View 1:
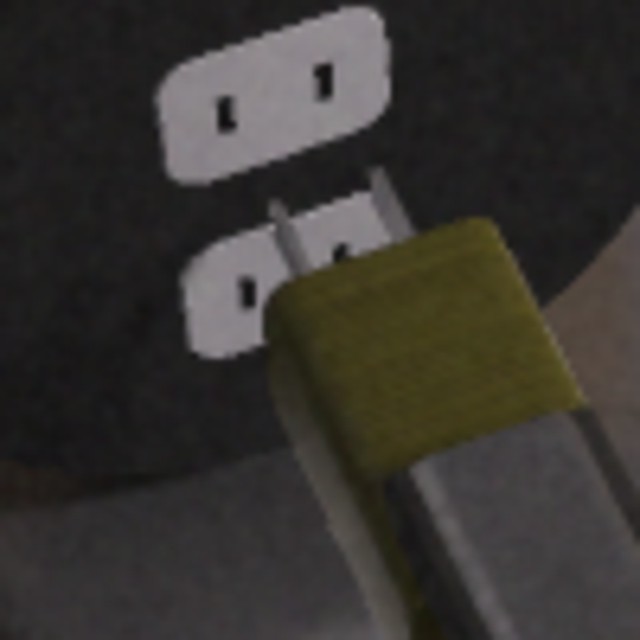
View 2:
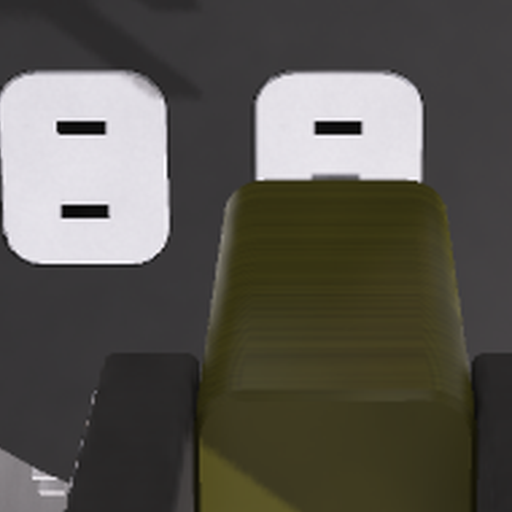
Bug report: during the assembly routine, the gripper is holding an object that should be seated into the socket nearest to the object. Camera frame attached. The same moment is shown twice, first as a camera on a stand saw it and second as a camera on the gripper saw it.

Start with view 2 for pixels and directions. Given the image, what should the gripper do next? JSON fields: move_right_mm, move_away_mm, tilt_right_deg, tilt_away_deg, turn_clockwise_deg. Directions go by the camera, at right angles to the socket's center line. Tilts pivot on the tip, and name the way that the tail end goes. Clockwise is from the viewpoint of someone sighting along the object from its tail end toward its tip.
{"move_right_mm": 0.3, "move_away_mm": 0.0, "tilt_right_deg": 0, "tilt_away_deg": 0, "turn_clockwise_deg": 0}

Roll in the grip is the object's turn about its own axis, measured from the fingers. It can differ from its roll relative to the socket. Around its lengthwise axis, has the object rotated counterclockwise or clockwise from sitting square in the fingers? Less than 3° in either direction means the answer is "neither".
neither

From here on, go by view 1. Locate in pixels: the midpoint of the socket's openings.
[275, 98]

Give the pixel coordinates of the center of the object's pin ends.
[325, 200]

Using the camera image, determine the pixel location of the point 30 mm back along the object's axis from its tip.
[418, 386]

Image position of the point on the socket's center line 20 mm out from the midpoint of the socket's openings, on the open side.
[335, 218]

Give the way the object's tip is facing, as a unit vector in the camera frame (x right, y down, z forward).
[-0.41, -0.75, 0.52]

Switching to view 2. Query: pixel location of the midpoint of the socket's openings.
[338, 170]

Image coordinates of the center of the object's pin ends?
[335, 222]

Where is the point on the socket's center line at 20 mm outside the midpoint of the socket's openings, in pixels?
[338, 234]

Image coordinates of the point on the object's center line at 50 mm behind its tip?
[335, 440]

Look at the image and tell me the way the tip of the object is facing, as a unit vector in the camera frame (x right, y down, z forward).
[-0.01, -0.24, 0.97]

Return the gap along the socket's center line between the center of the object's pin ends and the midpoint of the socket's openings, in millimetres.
16.7 mm

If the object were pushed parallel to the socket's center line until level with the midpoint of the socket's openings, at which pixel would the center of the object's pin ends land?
[335, 169]

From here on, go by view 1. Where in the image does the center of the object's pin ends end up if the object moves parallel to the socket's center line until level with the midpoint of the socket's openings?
[275, 100]
